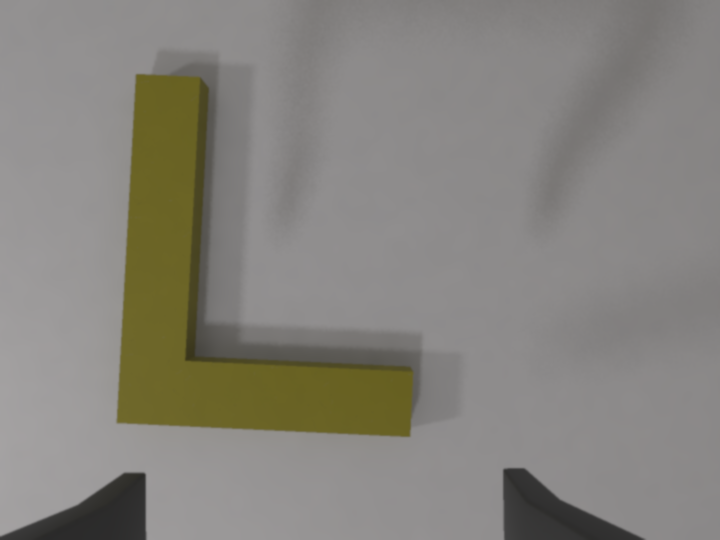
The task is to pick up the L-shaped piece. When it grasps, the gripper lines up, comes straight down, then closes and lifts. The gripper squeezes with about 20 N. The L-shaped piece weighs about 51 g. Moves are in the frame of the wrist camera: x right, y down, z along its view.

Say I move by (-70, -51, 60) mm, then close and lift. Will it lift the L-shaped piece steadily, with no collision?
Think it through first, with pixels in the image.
Open fingertips: (42, 298) and (278, 295)
Their height above the table: 5 mm
Way in: clear.
The fingers overlap it by 6 mm from their tips.
Width at the pads: 25 mm
Once gripped, the pads press on it head-on.
Weight: about 51 g
Center of mass: (217, 307), 23 mm horizontally from the middle of where it's gripped
The pads can hold that.
Answer: Yes.
